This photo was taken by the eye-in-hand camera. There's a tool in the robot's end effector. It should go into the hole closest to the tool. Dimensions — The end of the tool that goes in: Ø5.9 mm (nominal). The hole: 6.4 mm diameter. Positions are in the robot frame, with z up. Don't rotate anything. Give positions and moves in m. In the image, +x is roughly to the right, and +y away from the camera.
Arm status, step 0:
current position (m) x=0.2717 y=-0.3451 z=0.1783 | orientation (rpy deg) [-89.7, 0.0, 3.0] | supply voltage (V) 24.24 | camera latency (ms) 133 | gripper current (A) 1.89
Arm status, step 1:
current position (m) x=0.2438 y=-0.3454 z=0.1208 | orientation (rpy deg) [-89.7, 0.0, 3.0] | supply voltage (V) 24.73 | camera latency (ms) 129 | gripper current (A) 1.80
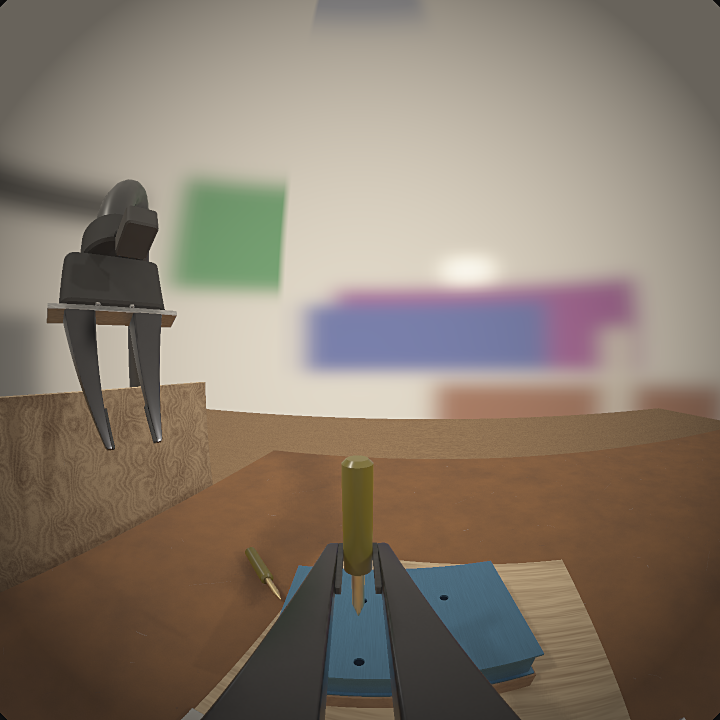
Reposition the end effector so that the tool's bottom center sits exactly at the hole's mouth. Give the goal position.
x=0.2438 y=-0.3454 z=0.0774

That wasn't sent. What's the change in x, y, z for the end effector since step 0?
x=-0.0279 y=-0.0003 z=-0.0575
